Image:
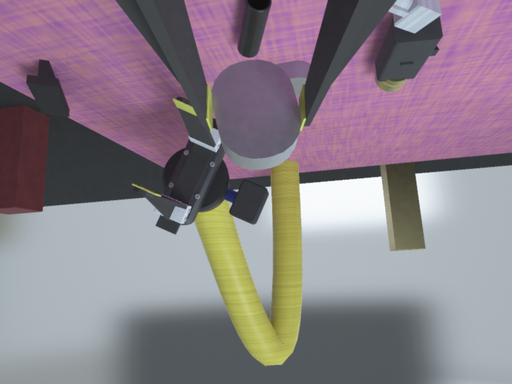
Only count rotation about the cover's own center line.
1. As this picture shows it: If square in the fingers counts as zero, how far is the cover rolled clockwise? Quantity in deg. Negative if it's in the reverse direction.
-13
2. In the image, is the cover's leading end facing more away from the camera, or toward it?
Away
